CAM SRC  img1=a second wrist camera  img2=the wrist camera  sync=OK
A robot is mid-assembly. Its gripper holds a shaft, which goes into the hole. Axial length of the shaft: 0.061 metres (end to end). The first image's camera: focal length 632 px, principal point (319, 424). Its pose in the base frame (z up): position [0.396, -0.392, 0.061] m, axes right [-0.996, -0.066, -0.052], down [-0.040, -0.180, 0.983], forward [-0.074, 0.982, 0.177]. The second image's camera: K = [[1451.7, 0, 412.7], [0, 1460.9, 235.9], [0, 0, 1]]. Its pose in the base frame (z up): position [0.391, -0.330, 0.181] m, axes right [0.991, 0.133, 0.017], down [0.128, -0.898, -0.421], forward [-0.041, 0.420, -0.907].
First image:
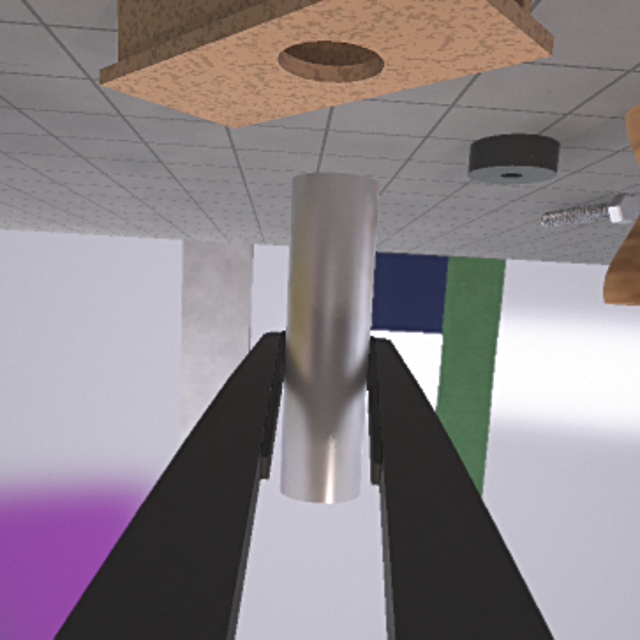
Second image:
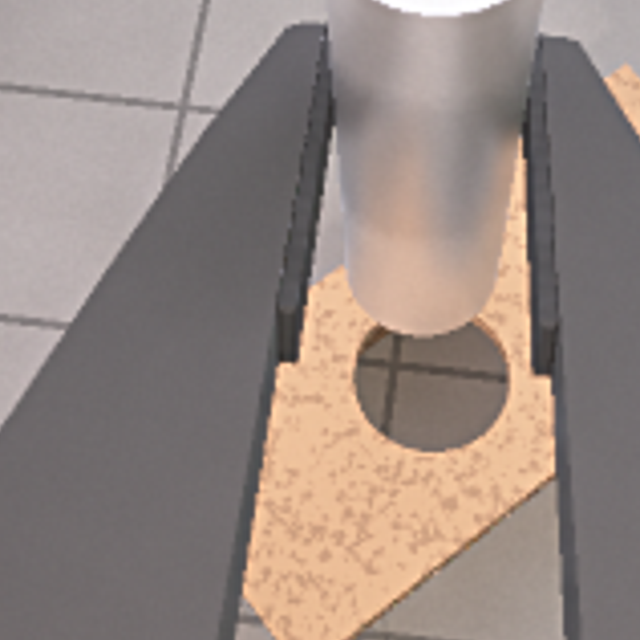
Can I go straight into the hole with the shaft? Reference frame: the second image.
No. Move the shaft 2 mm to the right and 6 mm nearer to the camera. Then guide it straight in.
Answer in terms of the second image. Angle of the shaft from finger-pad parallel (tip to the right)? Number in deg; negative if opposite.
0
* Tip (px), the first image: (335, 182)
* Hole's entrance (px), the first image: (330, 63)
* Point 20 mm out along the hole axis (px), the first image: (324, 183)
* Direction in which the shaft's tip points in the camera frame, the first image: [0.05, -0.98, -0.18]
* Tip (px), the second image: (421, 263)
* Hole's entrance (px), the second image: (432, 375)
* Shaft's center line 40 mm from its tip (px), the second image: (431, 69)
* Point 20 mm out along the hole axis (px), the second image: (437, 311)
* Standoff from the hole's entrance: 19 mm
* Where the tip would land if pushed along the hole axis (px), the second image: (418, 326)
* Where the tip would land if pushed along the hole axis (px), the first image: (341, 76)
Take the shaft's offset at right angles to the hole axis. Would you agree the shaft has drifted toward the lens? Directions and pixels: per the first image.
No
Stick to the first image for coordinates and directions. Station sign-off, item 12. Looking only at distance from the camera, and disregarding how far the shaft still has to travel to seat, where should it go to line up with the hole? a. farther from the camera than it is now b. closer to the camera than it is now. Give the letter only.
b
